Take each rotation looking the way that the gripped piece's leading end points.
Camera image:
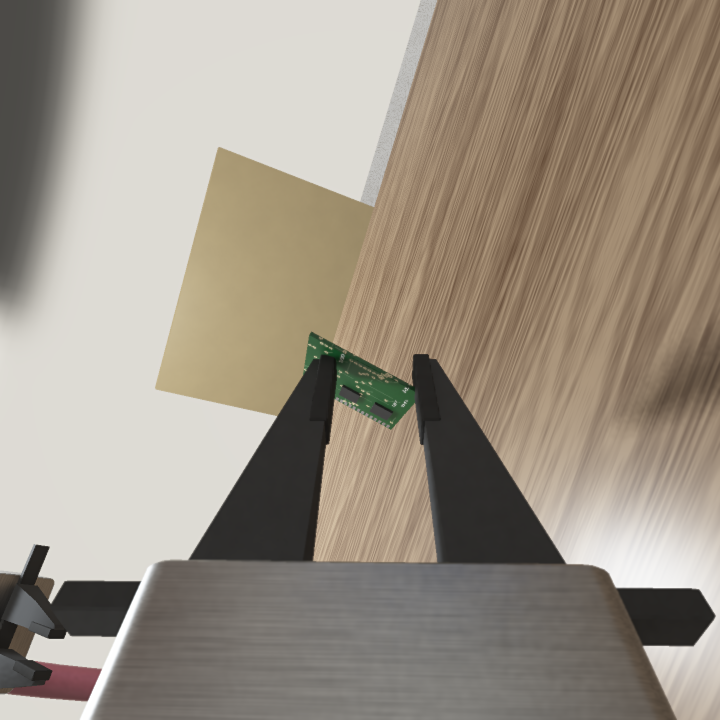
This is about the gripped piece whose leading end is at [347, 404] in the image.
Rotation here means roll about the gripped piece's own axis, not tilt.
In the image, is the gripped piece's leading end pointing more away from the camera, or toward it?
Away

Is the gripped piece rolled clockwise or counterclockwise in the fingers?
Clockwise
